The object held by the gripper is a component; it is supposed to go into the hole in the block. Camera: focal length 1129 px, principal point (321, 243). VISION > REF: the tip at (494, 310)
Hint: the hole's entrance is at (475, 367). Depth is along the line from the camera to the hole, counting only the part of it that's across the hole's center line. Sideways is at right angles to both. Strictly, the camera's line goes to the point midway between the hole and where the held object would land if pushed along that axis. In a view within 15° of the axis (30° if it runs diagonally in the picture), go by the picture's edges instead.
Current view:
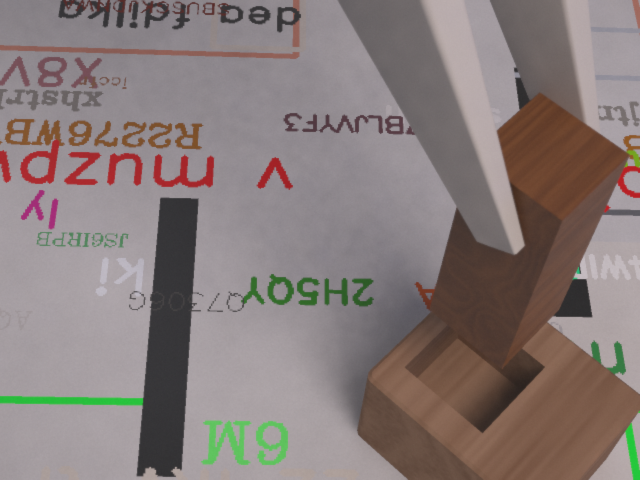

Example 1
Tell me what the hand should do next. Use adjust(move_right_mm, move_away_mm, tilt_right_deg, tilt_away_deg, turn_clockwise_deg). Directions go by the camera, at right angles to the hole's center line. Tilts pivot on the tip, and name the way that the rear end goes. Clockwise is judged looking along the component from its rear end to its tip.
adjust(0.5, 1.3, 0, 0, 0)
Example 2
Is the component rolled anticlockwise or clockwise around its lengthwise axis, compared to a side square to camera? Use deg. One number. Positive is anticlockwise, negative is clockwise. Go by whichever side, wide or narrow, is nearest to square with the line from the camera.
-21.7
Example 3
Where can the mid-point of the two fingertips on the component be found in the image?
(542, 208)
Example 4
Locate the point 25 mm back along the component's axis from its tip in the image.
(511, 261)
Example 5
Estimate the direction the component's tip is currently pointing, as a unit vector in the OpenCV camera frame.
[-0.05, 0.54, 0.84]
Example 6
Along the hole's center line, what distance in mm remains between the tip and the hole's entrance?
36 mm
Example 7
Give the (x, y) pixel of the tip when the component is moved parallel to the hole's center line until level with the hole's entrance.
(472, 370)
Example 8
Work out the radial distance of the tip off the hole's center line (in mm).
1 mm
